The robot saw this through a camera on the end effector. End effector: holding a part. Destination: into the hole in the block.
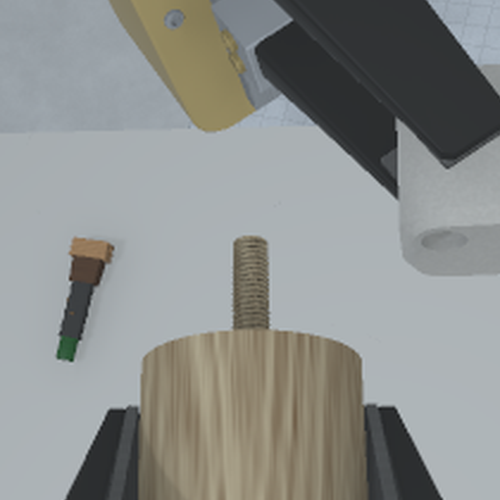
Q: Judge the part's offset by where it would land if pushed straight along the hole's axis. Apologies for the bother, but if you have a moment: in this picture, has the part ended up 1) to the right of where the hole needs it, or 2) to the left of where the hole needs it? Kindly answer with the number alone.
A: 2
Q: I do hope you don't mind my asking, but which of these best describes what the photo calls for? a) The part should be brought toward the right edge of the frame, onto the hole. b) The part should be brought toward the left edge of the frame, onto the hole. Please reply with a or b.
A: a
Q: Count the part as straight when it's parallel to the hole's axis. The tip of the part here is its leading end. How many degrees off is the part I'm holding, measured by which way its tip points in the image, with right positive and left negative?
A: -3°
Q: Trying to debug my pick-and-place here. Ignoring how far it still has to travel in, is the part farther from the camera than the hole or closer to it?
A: Closer
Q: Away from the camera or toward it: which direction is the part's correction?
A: Away from the camera.
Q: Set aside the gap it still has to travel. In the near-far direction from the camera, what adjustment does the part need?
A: Move it farther from the camera.
